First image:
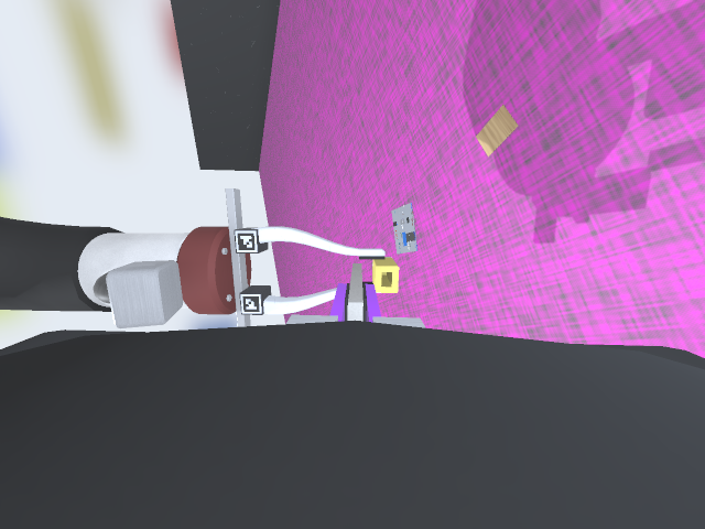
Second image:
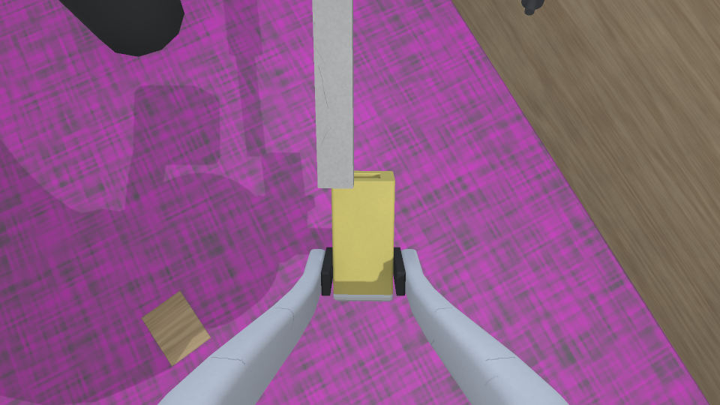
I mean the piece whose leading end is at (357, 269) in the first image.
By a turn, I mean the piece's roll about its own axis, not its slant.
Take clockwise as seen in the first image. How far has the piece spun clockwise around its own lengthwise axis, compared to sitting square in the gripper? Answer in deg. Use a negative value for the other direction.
0.0
